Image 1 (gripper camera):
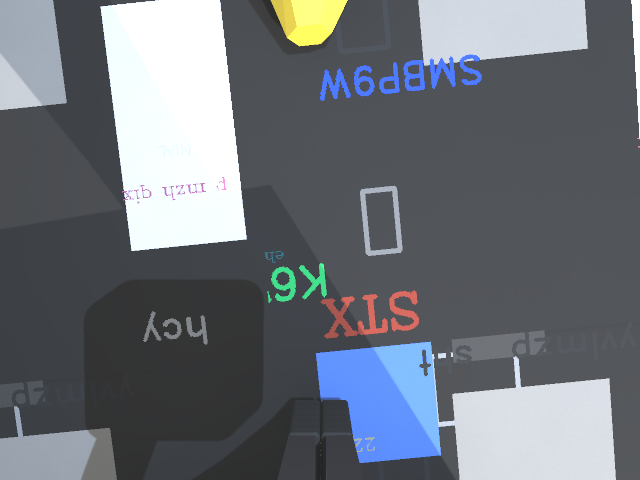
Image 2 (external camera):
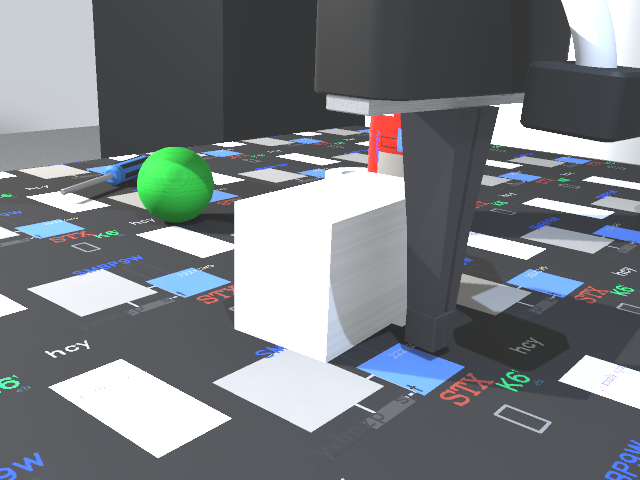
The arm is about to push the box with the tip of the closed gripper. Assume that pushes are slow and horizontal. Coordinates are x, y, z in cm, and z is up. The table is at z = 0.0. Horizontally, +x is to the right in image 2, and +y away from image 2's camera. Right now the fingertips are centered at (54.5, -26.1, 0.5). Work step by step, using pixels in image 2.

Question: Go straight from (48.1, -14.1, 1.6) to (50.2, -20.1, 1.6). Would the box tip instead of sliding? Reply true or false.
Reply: Center of mass: (345, 253)
Path: (301, 240) to (335, 274)
The push is 1.6 cm up, and the edge of the base is 3.3 cm past the center of mass.
Tipping takes table friction over about 2.1, and most tables have less.
Answer: false
